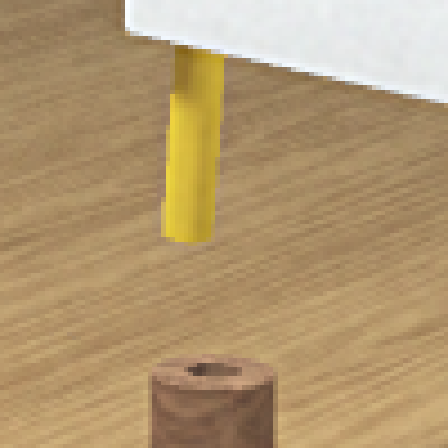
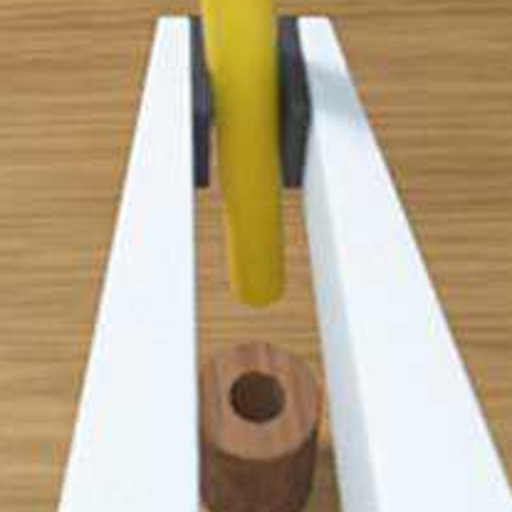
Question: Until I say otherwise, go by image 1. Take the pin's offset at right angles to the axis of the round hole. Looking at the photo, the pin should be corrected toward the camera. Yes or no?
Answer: Yes
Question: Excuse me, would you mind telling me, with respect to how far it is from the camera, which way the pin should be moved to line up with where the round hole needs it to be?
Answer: Nearer the camera
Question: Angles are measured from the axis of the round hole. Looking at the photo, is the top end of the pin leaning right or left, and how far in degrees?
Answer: Right, 2.7°
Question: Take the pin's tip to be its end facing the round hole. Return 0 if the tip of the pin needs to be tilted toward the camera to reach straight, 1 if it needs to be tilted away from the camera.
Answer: 0
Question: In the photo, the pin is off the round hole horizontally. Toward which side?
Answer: The left side
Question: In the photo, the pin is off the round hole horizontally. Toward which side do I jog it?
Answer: The right side
